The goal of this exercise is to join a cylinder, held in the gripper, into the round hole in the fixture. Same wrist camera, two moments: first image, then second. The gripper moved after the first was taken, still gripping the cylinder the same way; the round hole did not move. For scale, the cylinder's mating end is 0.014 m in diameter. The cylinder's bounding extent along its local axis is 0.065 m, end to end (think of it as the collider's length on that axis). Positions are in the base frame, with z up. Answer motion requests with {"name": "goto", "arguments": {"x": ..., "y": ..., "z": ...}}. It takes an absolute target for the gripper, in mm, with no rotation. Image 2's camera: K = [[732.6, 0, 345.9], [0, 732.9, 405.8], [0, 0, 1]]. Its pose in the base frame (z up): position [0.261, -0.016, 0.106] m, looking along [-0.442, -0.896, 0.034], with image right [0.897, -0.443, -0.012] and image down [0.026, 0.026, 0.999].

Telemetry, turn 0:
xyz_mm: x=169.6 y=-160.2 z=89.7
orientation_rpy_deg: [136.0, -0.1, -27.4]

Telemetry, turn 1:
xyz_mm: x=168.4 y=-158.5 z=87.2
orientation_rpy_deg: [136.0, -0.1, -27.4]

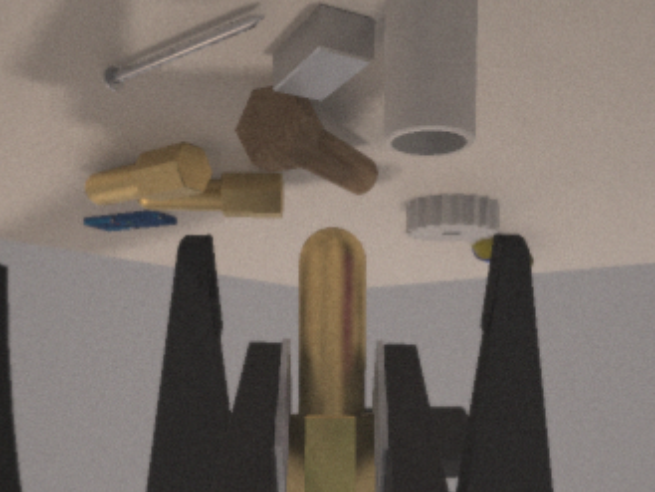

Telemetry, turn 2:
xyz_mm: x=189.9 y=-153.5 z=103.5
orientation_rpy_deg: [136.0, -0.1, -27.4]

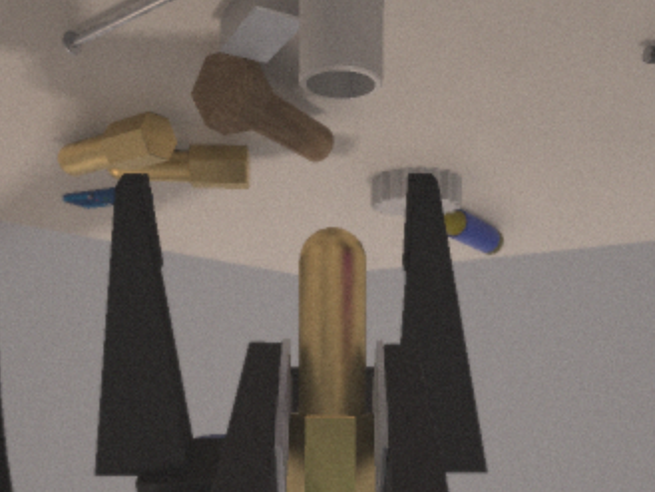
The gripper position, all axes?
x=189.9 y=-153.5 z=103.5
